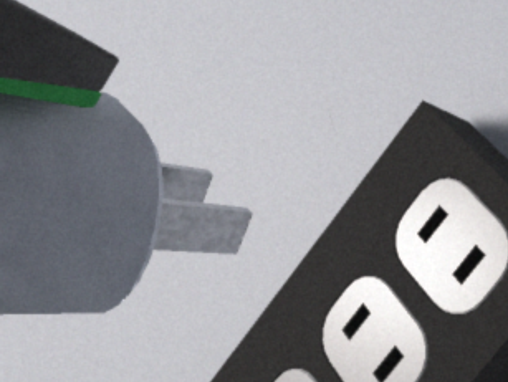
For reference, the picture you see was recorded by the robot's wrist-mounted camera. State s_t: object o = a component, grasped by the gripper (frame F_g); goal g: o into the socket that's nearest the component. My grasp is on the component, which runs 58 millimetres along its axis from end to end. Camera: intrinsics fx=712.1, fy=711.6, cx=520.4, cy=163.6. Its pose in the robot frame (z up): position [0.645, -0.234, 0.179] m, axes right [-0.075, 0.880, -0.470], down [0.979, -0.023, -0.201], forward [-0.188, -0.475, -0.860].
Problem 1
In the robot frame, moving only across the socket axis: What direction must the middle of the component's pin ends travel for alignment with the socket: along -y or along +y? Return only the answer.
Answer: +y
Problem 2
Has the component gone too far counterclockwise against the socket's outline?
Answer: Yes
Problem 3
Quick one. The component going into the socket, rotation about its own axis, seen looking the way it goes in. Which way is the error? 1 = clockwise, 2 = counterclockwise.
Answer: 2
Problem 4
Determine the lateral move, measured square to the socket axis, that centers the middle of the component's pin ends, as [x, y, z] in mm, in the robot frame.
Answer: [-1.0, 1.7, 0.0]
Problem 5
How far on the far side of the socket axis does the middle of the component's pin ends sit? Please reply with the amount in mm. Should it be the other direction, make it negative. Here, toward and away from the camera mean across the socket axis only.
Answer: 1.6
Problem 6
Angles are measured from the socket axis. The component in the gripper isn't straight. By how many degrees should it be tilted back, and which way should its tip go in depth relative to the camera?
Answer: 9.2°, tip away from the camera
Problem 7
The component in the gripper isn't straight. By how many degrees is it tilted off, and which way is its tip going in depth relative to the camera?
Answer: 9.2°, tip toward the camera
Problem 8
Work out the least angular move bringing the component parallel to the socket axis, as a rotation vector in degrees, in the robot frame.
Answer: [-10, -3, 0]
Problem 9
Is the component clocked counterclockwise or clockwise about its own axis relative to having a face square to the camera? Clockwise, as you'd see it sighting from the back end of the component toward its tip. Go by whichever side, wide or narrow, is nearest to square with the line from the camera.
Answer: Clockwise
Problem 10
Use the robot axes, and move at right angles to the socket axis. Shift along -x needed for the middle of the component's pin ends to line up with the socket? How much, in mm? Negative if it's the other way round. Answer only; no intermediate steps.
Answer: 1.0
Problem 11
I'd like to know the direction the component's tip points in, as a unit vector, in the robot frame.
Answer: [-0.05, 0.17, -0.99]
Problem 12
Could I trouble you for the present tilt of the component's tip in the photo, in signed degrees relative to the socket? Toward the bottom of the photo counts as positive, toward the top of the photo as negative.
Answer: -3.8°
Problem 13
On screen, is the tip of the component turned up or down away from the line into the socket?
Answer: up
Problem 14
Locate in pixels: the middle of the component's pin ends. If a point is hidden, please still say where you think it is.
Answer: (224, 210)
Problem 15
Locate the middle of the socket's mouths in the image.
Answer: (450, 244)
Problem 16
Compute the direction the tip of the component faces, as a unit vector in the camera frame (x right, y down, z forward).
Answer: [0.61, 0.15, 0.78]
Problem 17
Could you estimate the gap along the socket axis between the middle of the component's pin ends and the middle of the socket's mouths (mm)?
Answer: 54.6 mm
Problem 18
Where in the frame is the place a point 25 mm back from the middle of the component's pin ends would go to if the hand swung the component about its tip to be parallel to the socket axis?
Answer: (36, 177)
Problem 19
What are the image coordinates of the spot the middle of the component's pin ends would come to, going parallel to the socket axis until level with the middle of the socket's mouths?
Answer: (442, 248)
